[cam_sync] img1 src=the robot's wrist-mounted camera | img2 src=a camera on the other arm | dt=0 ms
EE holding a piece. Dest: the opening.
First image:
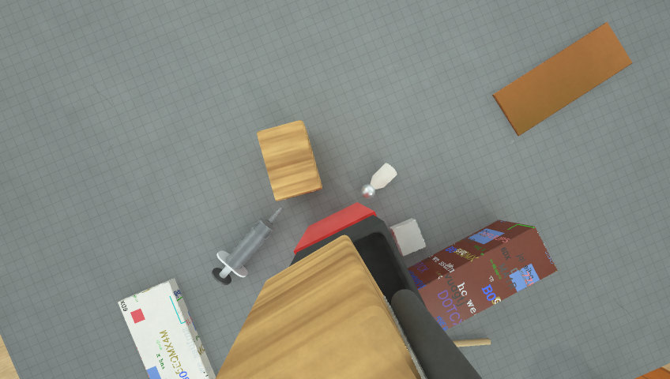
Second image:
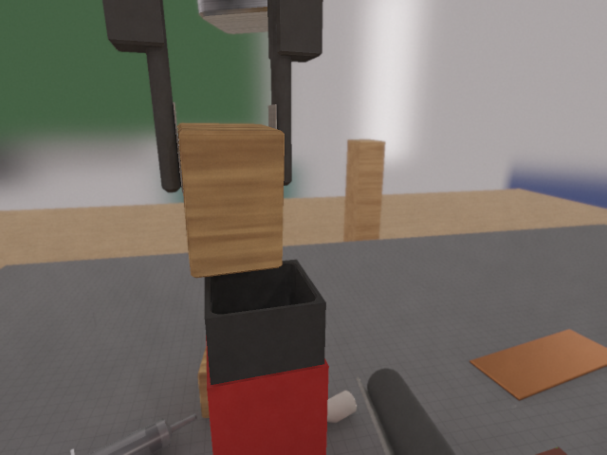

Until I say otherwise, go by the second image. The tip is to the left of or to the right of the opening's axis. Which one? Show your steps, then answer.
Tip at [232, 255], opening at [258, 283]
Gap along the axis ≈ 11.6 mm
Pushed straight in, it lands at [233, 278]
Its miss has a component of 25.1 px left
Scale that way ≈ 2.16 px/mm
Offset = 25.1 / 2.16 = 11.6 mm
So: left
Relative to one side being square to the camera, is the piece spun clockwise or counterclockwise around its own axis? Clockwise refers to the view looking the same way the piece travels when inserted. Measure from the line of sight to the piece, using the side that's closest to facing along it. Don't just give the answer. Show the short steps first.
Across its tip, its midline runs from [191, 259] to [269, 251]
Square to the camera, that would run from [191, 257] to [270, 253]
So it's rolled about 8° counterclockwise
So: counterclockwise
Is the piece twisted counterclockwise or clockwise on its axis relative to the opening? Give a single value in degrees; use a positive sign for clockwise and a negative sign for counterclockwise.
-4
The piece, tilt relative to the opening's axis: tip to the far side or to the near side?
far side
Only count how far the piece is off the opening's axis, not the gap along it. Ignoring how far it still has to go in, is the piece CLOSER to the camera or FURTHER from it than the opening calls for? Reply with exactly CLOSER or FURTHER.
FURTHER
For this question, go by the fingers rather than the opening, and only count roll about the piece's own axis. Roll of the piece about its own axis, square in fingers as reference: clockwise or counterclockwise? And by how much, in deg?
0°
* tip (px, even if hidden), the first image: [329, 296]
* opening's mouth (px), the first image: [359, 293]
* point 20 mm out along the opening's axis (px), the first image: [365, 315]
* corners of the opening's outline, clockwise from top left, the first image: [295, 271], [381, 228], [423, 314], [337, 357]
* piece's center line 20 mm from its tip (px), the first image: [331, 325]
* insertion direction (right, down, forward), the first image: [-0.01, 0.00, 1.00]
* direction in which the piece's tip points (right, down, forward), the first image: [-0.06, -0.05, 1.00]
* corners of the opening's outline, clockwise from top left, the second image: [209, 270], [293, 261], [318, 300], [211, 314]
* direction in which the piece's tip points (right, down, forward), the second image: [-0.04, 0.94, 0.34]
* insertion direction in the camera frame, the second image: [0.00, 0.96, 0.29]
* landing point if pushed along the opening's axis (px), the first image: [329, 285]
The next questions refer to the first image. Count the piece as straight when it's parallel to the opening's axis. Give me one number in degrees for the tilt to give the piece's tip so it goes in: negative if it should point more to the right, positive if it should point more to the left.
-2°
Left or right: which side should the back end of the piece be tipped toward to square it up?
Left
